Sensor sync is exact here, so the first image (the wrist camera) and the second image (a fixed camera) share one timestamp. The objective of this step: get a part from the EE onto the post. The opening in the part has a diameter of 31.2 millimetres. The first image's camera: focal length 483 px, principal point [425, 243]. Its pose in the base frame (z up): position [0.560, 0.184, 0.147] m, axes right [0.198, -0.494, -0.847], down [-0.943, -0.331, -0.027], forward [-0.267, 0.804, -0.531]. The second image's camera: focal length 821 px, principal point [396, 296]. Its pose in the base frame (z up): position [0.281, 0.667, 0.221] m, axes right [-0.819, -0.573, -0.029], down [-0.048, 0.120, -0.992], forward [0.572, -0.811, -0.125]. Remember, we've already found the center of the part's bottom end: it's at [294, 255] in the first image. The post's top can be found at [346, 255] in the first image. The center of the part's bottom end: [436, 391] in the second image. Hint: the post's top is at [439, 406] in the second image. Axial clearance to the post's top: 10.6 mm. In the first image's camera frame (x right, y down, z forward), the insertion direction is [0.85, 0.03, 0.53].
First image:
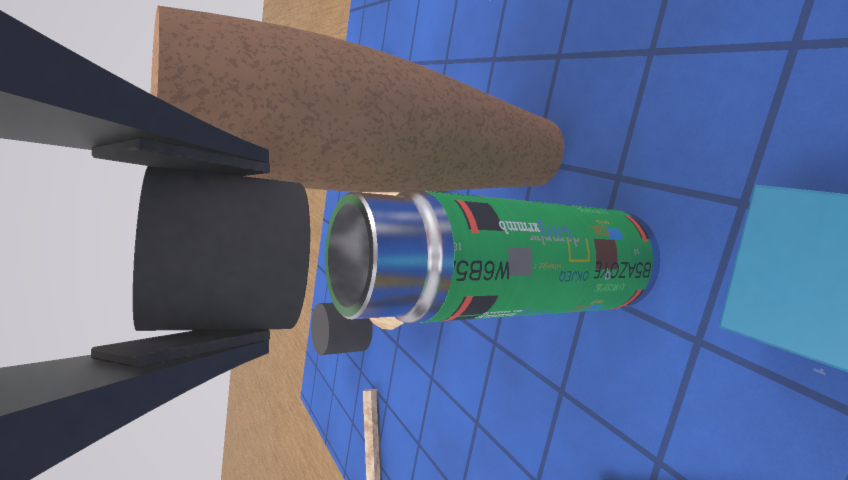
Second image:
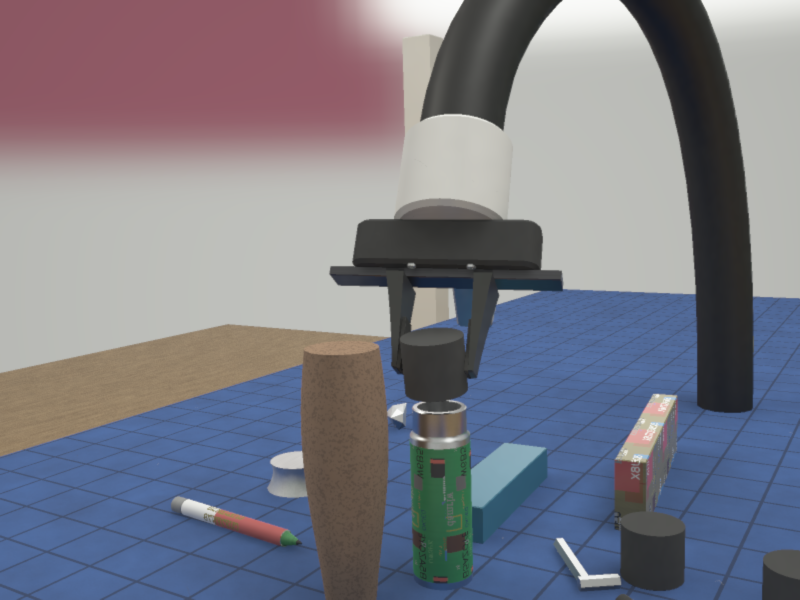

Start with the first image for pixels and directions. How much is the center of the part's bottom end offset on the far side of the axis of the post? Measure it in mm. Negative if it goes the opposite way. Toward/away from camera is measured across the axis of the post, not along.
7.0
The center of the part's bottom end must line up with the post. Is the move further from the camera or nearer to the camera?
nearer
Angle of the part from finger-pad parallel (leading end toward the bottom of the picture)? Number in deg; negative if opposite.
4
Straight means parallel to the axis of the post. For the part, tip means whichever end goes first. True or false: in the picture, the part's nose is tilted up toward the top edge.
False
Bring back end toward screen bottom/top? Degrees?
Toward screen bottom, 2°
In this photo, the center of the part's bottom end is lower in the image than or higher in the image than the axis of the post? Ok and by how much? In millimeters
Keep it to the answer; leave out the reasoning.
lower, 0.3 mm
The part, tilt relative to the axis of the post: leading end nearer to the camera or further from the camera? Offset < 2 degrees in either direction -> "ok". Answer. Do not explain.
nearer
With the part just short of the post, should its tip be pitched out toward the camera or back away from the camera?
Back away from the camera
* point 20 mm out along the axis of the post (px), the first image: [261, 253]
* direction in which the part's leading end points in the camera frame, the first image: [0.90, 0.06, 0.43]
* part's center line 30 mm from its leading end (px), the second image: [431, 339]
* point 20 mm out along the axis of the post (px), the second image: [438, 371]
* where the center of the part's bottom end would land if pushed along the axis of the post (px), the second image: [437, 409]
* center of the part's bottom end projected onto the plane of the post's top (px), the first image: [335, 256]
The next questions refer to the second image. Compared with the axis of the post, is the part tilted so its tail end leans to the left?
yes
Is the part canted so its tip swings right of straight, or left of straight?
Right
